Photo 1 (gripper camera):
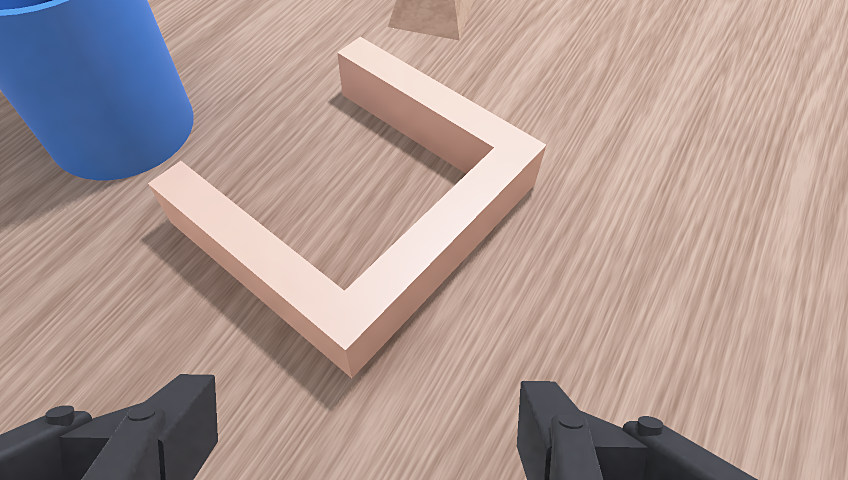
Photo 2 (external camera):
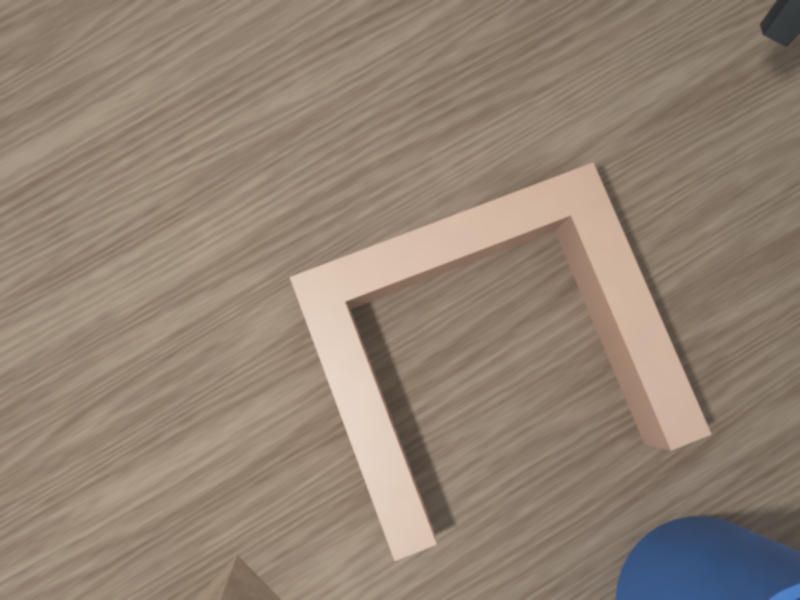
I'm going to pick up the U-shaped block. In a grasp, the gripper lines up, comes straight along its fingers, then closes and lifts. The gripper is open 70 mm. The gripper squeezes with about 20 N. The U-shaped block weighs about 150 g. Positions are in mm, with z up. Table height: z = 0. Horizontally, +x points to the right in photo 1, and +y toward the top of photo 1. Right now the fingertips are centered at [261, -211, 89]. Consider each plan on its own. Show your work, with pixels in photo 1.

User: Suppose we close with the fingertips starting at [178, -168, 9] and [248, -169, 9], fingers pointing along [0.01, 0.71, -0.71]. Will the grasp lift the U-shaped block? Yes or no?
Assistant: Open fingertips: [168, 361] and [350, 364]
Their height above the table: 9 mm
Way in: a finger hits the U-shaped block at [348, 355].
Answer: No

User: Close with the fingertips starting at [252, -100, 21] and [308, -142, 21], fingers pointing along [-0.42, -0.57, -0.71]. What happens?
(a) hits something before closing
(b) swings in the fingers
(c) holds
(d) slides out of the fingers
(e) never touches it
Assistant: Open fingertips: [368, 205] and [504, 291]
Their height above the table: 21 mm
Way in: clear.
The fingers overlap it by 20 mm from their tips.
Width at the pads: 18 mm
Once gripped, the pads press on it head-on.
Weight: about 150 g
Center of mass: [380, 200]
The pads can hold that.
Answer: c
